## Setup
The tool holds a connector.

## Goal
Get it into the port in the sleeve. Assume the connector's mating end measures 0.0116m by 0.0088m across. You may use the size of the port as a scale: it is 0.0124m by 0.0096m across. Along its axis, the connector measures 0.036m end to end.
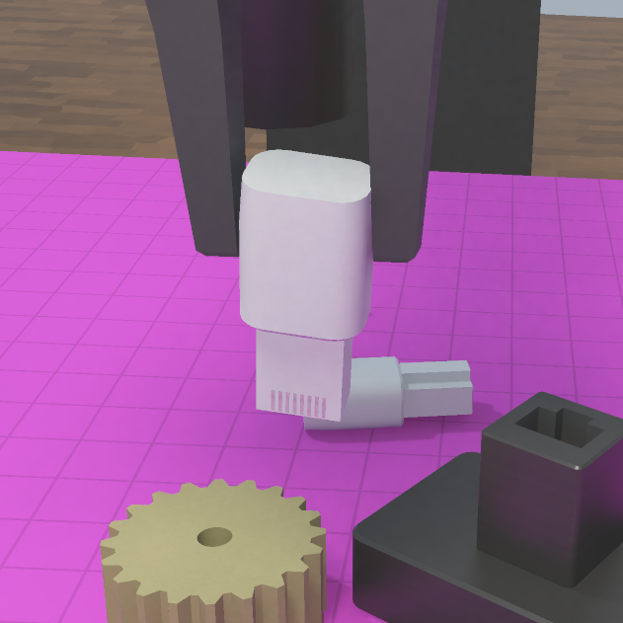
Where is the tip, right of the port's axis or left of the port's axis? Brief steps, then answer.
Tip at x=303, y=401, port at x=559, y=426
Gap along the axis ≈ 13.2 mm
Pushed straight in, it lands at x=305, y=484
Its miss has a component of 251.7 px left
Scale that way ≈ 6.69 px/mm
Offset = 251.7 / 6.69 = 37.6 mm
Answer: Left
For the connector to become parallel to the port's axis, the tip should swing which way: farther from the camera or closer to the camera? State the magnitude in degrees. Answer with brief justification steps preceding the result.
If it were straight, the connector would be seen about 62° from end-on
It's seen about 51° from end-on
Its top leans 62 - 51 = 11° closer to the camera, so its tip points farther from the camera
Answer: Closer, 11 degrees
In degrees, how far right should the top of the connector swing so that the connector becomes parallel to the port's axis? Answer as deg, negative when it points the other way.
-3
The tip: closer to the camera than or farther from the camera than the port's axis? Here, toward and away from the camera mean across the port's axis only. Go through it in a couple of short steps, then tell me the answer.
Tip at x=303, y=401, port at x=559, y=426
Gap along the axis ≈ 13.2 mm
Pushed straight in, it lands at x=305, y=484
Its miss has a component of 63.2 px closer to the camera
Scale that way ≈ 3.4 px/mm
Offset = 63.2 / 3.4 = 18.6 mm
Answer: Closer
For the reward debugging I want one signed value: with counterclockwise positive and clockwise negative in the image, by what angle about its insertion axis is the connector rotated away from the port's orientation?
29°
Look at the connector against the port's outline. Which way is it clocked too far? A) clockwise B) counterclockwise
B
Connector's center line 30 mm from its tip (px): x=308, y=214
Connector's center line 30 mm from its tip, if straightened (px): x=299, y=195
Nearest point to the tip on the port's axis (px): x=564, y=350
